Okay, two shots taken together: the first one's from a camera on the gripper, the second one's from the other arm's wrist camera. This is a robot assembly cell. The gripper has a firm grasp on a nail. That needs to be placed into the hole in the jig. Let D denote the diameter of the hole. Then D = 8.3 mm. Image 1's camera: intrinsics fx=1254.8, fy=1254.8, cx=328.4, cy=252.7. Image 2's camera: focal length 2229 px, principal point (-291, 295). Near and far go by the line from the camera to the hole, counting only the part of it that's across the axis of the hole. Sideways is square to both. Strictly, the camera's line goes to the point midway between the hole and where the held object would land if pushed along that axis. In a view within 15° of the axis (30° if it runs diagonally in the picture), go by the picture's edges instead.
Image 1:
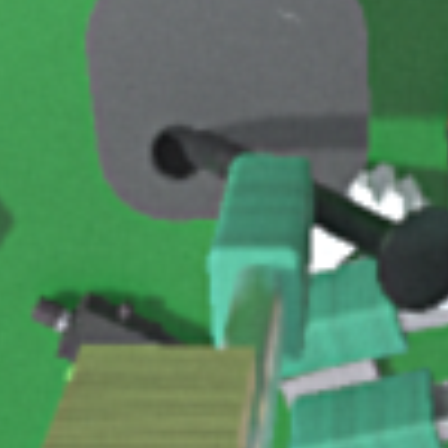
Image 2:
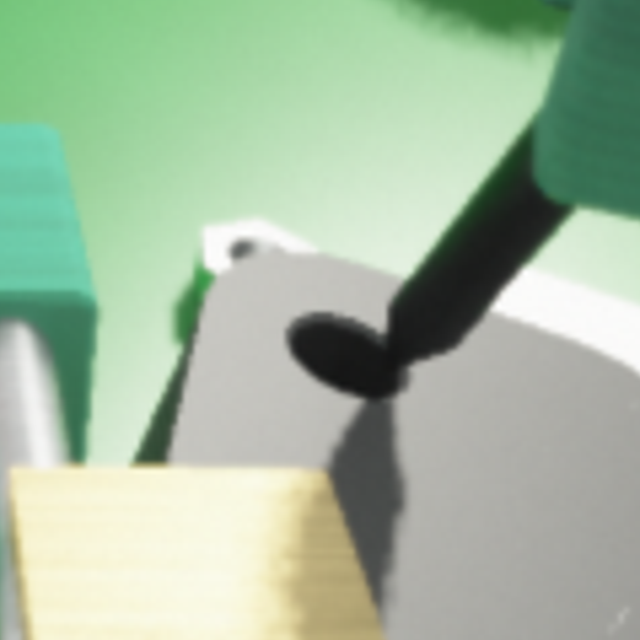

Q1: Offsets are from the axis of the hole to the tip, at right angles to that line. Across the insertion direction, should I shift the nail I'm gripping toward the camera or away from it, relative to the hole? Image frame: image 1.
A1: I should shift it away from the camera.
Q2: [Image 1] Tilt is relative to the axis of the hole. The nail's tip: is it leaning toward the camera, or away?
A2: away
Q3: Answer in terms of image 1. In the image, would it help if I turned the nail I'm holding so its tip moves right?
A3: Yes
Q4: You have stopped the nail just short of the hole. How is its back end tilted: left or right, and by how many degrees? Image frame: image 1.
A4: Right, 25°
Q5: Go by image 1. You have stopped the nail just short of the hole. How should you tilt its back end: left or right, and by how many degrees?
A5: Left, 25°
